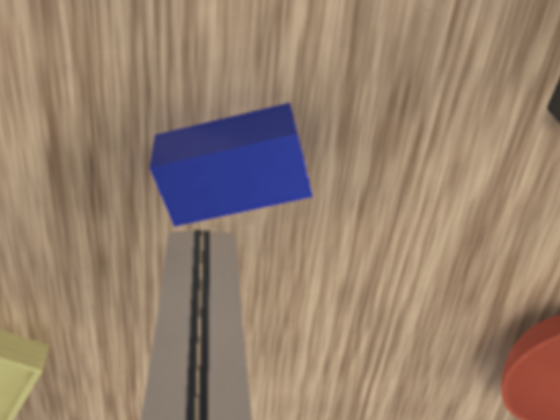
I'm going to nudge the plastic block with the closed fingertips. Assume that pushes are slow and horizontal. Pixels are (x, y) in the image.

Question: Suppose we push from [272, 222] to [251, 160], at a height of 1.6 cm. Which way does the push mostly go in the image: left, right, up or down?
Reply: up

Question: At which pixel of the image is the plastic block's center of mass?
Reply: [231, 165]

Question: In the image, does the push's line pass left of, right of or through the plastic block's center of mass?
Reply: Right of it

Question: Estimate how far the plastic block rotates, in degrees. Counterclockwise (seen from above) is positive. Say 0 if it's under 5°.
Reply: 22
